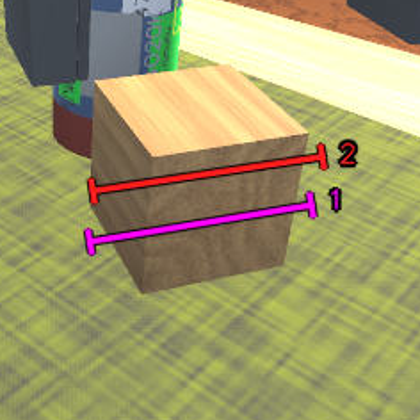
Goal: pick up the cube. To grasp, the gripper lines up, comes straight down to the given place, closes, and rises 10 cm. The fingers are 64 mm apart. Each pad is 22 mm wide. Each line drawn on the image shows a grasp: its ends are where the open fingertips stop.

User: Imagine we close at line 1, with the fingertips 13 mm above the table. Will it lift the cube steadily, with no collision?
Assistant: Yes.
